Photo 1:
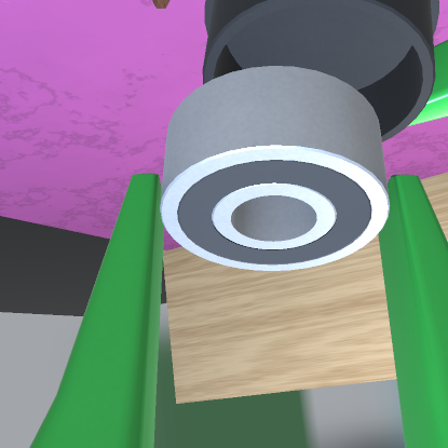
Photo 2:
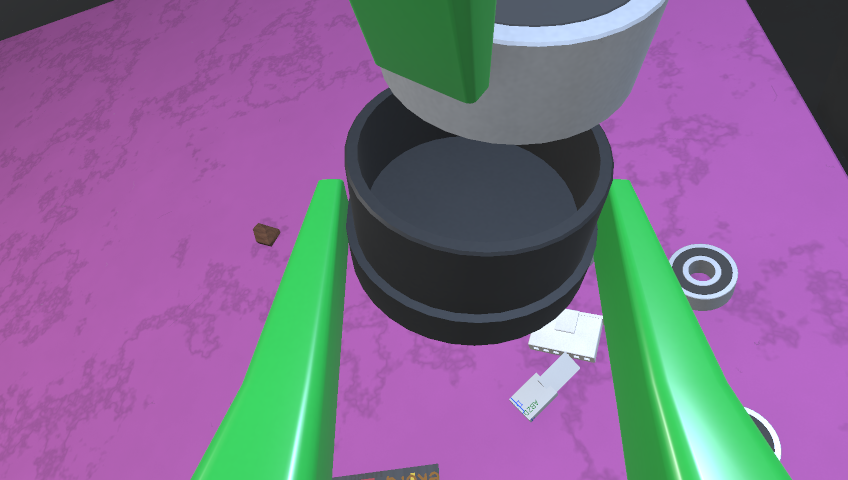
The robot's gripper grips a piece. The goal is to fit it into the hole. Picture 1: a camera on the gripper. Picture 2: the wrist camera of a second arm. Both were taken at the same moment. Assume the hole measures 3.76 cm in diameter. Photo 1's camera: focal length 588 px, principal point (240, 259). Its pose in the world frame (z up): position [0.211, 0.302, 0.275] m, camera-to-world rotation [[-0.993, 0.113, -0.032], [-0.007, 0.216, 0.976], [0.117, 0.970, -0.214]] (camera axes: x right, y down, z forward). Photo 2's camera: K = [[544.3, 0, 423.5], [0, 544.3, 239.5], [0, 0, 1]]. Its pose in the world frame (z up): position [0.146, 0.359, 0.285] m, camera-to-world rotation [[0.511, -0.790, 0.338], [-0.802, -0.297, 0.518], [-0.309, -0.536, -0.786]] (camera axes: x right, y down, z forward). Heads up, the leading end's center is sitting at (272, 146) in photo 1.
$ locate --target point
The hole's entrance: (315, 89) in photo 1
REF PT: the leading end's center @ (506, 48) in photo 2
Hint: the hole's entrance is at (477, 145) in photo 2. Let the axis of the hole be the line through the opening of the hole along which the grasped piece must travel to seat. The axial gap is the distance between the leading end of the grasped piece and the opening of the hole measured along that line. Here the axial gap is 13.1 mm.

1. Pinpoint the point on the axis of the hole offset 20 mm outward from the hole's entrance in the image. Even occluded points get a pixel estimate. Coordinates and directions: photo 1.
(311, 180)
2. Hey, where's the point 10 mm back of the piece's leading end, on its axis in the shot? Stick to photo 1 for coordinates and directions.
(273, 193)
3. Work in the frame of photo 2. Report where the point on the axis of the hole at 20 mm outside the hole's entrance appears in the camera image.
(490, 28)
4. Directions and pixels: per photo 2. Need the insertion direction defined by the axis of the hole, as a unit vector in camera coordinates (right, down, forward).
[0.00, 0.60, 0.80]
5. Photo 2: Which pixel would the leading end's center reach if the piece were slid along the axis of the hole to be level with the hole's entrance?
(496, 119)
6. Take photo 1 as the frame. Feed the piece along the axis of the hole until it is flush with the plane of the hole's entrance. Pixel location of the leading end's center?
(277, 88)
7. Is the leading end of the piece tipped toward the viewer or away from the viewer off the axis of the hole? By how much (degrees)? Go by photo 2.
5° away
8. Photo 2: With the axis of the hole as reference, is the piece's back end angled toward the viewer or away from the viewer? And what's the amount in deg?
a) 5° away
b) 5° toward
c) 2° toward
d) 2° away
b
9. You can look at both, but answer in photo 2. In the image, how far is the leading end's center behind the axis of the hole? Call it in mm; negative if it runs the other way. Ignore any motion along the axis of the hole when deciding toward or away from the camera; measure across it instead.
6.5
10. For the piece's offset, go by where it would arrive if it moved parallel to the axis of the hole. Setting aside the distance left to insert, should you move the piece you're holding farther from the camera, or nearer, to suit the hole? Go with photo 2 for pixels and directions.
Nearer
